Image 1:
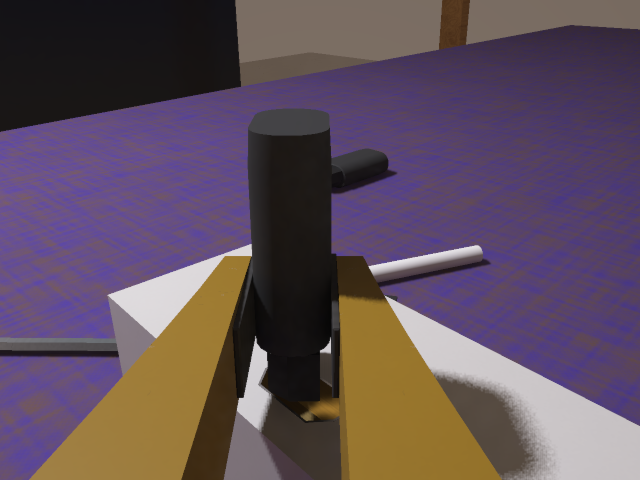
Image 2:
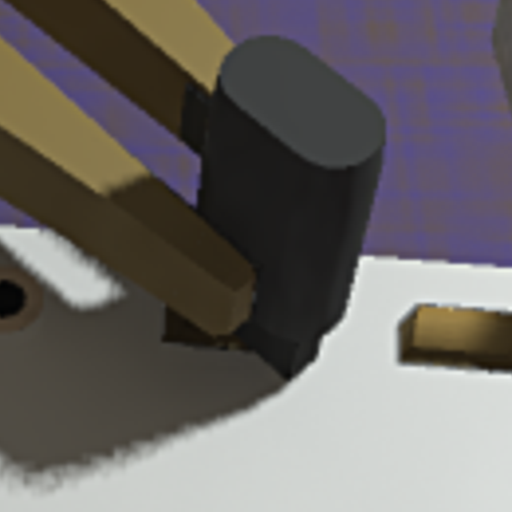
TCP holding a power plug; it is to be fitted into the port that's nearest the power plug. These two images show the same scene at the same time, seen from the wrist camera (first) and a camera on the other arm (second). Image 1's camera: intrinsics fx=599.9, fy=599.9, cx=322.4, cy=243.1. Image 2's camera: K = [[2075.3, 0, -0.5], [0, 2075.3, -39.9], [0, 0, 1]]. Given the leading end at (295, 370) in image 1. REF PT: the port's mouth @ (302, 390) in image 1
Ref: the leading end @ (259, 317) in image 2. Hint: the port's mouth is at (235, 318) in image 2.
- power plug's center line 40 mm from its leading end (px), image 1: (291, 159)
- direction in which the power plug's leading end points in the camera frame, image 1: [0.00, 0.92, 0.39]
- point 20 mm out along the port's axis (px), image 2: (246, 227)
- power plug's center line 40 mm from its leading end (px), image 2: (295, 132)
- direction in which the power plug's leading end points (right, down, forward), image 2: [-0.01, 0.67, 0.75]
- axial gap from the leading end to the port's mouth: 2.3 mm
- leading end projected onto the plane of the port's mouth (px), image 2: (258, 327)
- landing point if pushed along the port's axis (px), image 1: (296, 380)
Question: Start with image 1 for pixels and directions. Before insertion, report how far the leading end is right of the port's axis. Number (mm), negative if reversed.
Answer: -1.1
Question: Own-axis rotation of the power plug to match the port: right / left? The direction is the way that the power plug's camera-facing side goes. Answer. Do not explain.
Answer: right
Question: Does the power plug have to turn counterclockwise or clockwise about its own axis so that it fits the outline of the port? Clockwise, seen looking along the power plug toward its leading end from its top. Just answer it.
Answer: counterclockwise
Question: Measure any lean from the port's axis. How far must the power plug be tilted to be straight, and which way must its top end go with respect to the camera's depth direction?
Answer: 3 degrees, top end toward the camera
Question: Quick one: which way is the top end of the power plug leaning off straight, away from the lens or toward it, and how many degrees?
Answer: Away from the lens, 3°
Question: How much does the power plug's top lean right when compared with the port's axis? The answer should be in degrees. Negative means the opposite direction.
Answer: 1
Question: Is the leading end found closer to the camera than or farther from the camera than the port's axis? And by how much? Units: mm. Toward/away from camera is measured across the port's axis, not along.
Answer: farther, 3.0 mm
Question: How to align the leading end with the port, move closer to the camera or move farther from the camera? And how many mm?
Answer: closer, 3.0 mm
